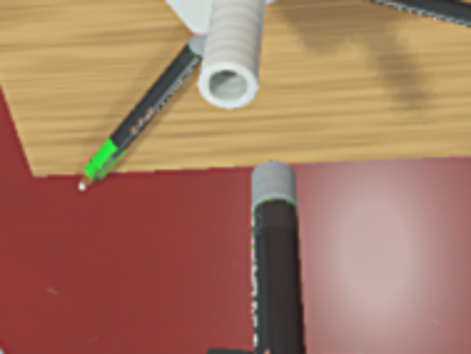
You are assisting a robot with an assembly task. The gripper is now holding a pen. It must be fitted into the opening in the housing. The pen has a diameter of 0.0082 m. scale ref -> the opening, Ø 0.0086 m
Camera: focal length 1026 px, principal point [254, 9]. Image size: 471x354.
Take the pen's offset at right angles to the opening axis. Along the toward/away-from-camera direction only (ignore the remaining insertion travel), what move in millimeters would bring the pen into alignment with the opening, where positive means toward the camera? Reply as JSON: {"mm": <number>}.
{"mm": -6}
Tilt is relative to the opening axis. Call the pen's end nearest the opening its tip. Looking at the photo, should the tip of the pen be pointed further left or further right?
It should be pointed further right.
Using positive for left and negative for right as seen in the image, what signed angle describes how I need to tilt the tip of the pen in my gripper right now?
-4.9°
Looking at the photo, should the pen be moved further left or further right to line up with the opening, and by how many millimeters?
Further left, 11 mm
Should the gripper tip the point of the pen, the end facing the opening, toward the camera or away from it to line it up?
Away from it
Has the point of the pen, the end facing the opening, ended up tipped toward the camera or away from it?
Toward the camera
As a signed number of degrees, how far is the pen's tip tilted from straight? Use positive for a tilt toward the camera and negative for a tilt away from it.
+2.8°
